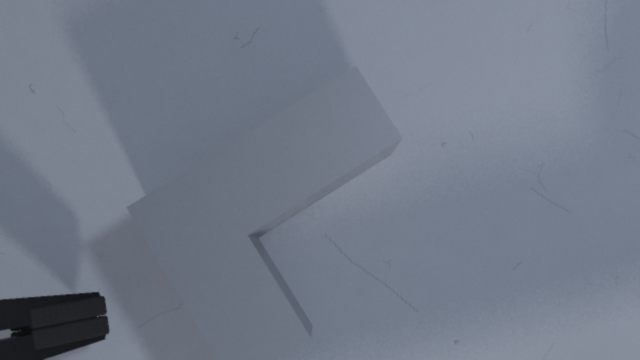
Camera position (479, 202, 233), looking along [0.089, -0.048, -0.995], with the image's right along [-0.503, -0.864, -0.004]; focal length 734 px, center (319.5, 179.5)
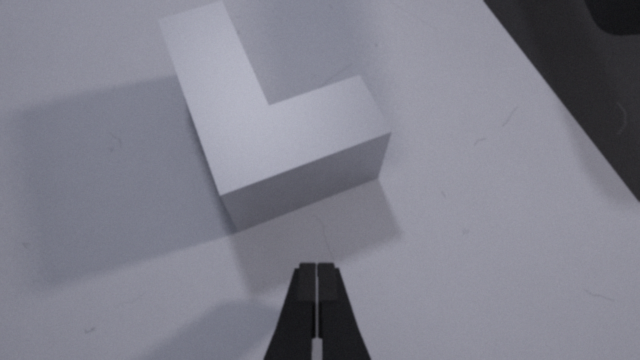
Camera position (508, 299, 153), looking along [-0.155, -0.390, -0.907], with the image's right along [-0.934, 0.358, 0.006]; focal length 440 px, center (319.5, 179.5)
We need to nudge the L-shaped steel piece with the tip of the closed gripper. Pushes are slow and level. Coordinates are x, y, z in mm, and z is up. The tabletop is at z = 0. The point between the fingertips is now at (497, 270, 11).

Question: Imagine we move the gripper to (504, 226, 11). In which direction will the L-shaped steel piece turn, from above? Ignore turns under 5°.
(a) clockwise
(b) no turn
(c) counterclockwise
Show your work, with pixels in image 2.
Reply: The push goes from (316, 279) to (256, 171).
In image 2, it goes mostly up.
The center of mass is at (259, 124). Projected to the push's height, it's at (261, 133).
The push's line passes left of the center of mass.
Pushing up, left of the center of mass, turns it clockwise.
Answer: a

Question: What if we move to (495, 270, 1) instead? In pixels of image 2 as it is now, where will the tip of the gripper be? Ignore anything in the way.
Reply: (321, 283)

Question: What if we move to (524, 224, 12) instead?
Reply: (199, 183)
